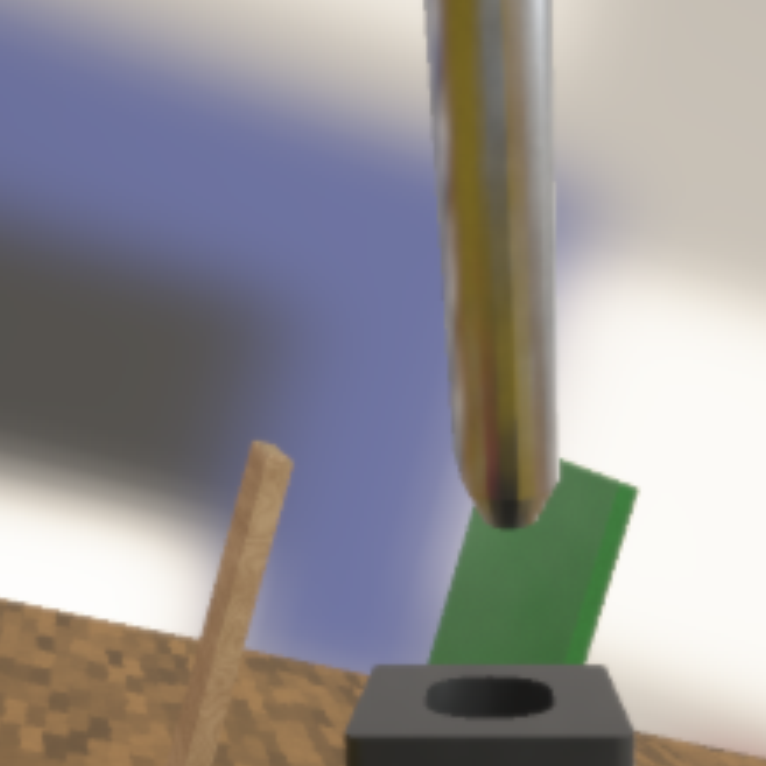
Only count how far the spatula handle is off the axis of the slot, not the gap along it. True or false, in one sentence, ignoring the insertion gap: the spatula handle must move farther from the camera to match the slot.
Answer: False, it must not move farther from the camera.
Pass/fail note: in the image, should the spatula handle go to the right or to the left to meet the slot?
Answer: To the left
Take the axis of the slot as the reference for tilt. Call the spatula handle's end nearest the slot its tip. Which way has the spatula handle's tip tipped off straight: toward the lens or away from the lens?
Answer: Away from the lens, by 25°.
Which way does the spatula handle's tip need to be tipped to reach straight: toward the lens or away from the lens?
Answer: Toward the lens, by 25°.
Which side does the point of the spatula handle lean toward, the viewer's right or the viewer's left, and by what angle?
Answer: The viewer's right, 2°
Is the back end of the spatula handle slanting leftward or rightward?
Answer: It slants leftward.
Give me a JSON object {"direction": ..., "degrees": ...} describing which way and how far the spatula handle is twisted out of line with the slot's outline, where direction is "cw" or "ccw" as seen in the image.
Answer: {"direction": "ccw", "degrees": 8}
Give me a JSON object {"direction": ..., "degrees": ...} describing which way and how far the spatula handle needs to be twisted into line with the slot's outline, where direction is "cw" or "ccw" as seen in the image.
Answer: {"direction": "cw", "degrees": 8}
